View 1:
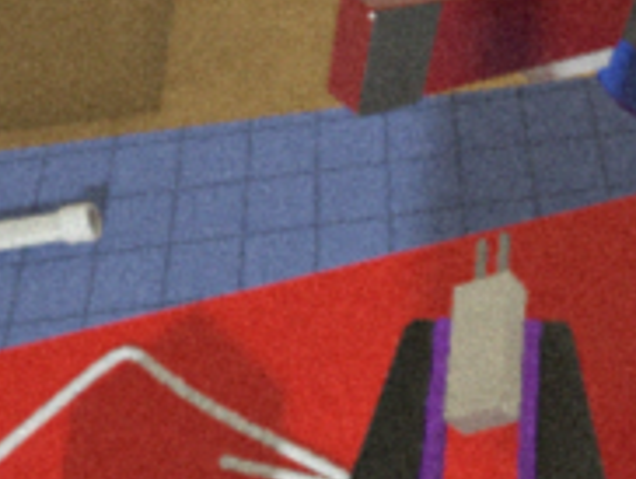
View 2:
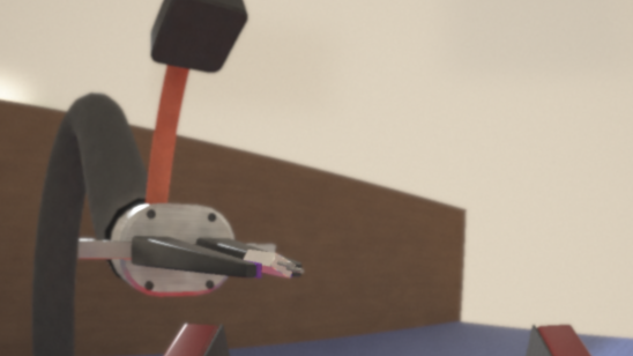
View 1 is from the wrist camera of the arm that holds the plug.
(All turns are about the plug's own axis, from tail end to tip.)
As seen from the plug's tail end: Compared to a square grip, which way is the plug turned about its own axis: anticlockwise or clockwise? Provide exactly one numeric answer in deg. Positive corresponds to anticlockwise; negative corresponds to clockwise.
27

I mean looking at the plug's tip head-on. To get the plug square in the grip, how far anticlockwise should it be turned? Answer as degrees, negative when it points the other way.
27

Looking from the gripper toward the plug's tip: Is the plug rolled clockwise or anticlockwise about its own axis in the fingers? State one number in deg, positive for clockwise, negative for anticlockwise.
-27
